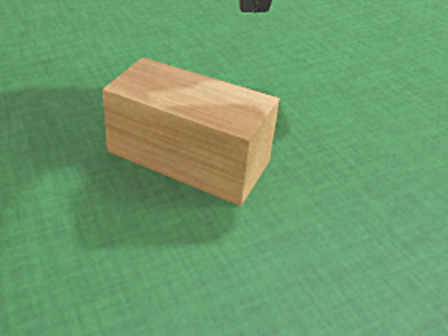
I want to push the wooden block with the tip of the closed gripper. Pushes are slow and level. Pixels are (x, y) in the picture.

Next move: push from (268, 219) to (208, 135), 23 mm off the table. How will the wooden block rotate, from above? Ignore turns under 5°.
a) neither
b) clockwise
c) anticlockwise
c
